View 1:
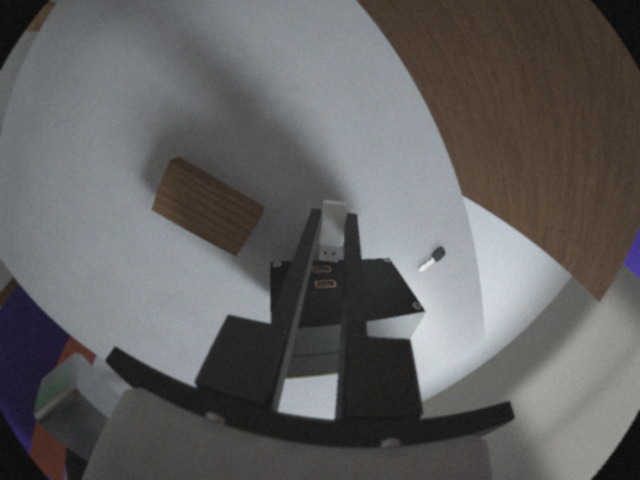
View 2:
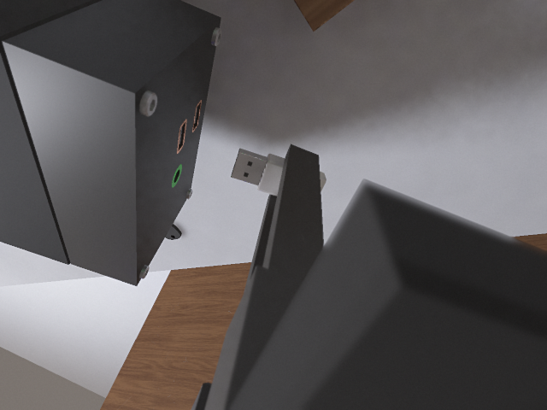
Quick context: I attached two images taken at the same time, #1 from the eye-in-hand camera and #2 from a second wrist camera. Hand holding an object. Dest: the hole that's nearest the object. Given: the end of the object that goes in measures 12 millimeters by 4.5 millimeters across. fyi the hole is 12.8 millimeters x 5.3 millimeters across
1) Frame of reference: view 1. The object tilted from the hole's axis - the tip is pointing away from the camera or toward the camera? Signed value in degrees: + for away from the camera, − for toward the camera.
-7
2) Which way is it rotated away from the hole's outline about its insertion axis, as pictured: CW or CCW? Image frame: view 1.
CW
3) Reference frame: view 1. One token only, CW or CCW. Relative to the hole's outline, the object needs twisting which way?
CCW
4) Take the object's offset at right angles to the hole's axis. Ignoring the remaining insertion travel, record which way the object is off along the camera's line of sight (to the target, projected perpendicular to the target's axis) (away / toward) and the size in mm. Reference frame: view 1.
Toward, 4.7 mm
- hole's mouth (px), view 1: (325, 283)
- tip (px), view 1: (328, 259)
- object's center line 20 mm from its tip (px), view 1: (332, 230)
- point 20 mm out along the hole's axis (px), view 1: (328, 261)
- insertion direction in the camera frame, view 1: [-0.09, 0.86, 0.50]
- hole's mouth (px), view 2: (181, 136)
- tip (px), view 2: (235, 162)
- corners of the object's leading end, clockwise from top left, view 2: (239, 147), (238, 151), (230, 177), (231, 172)
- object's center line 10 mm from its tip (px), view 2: (258, 170)
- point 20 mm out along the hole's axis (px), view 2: (227, 154)
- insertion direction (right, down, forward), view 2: [-0.93, -0.35, -0.09]
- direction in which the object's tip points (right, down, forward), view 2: [-0.94, -0.29, -0.18]
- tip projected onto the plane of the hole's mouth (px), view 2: (177, 140)
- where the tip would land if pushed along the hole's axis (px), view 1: (324, 288)
